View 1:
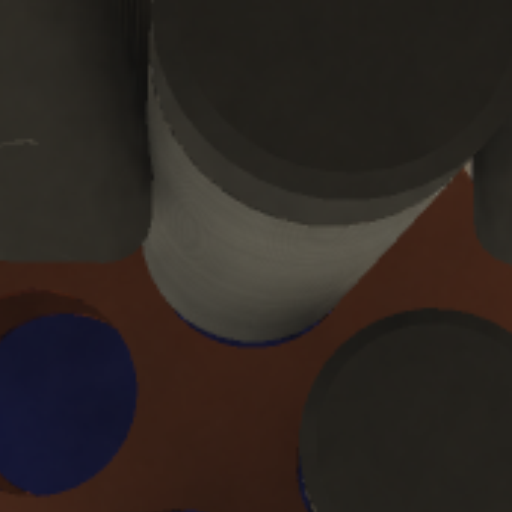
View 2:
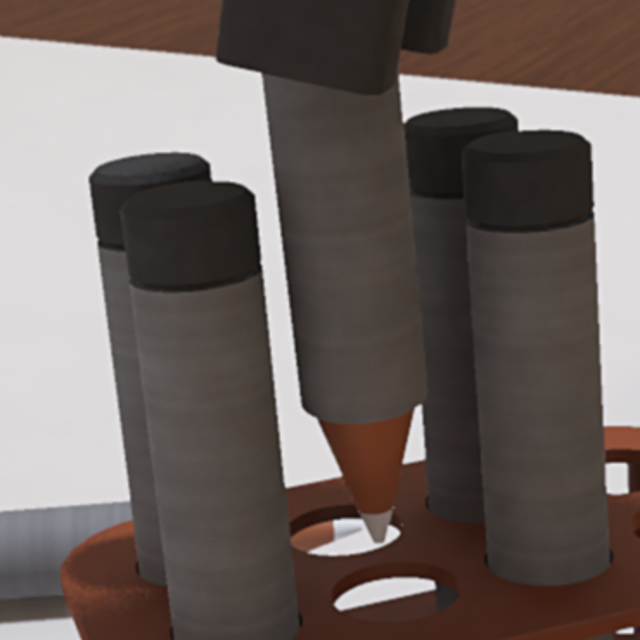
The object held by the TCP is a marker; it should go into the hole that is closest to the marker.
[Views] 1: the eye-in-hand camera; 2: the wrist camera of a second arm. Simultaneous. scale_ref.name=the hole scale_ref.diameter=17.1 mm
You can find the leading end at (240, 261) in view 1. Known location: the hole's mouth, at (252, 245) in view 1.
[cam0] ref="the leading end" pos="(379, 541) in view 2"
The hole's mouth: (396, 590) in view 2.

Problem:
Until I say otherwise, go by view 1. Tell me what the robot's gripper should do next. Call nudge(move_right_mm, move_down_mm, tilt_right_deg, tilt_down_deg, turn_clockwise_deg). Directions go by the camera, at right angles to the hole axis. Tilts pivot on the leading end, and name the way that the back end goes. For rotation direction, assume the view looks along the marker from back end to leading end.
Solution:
nudge(0.9, -2.0, -4, 0, 0)

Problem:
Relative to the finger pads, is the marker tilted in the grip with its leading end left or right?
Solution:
Left
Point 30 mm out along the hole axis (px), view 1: (243, 198)
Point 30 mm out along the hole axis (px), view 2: (378, 375)
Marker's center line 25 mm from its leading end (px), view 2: (360, 366)
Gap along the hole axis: 6.6 mm
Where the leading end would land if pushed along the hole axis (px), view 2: (382, 587)
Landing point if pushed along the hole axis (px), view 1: (242, 269)

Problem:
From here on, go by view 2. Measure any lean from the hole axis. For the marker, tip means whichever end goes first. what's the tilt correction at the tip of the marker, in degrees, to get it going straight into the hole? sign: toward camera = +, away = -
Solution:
+4°

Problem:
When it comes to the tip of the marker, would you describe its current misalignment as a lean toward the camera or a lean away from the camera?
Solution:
Away

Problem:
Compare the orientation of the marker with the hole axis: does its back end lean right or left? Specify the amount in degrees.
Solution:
1° left
